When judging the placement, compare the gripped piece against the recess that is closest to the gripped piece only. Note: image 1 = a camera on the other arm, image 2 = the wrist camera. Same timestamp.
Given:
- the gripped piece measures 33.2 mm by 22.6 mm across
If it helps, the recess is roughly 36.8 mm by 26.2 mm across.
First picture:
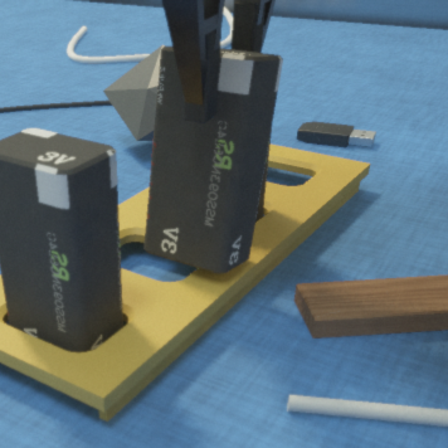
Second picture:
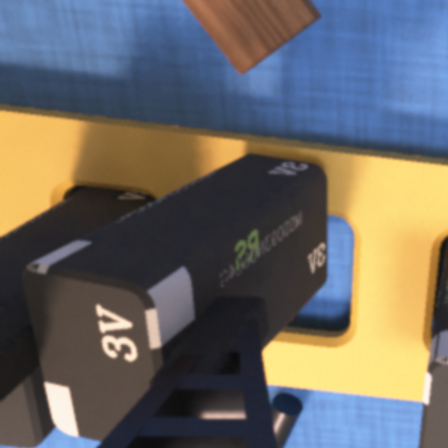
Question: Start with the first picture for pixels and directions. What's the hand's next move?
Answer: Swing the gripped piece's tail end 5 degrees left and 9 degrees towards the camera, pivoting on its tip. Shift the gripped piece 16.1 mm left and 6.6 mm away from the camera. Then push it straight in.

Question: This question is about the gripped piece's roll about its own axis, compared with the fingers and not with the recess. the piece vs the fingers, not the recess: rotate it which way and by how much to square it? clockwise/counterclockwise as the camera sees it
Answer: counterclockwise, 6°

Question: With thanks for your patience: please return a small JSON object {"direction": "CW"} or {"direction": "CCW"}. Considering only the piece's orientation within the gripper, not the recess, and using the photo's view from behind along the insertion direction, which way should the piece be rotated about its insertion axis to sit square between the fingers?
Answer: {"direction": "CCW"}

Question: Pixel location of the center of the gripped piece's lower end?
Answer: [196, 255]

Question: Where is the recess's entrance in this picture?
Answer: [151, 252]

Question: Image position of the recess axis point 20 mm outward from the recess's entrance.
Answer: [150, 200]

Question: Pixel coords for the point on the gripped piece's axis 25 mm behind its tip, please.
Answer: [205, 184]

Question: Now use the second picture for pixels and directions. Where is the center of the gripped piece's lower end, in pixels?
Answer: [286, 221]

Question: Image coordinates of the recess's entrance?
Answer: [301, 279]

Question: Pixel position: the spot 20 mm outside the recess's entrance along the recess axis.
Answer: [278, 318]

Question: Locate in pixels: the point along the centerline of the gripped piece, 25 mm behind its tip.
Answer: [232, 263]

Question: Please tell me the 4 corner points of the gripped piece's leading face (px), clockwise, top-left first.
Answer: [244, 154], [325, 167], [325, 284], [250, 270]

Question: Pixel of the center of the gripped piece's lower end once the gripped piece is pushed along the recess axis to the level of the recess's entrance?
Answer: [289, 217]

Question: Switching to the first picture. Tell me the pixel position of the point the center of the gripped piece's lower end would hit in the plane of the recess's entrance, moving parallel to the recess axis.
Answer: [195, 261]

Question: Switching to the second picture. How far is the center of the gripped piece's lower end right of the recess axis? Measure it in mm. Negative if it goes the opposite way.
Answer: -1.1
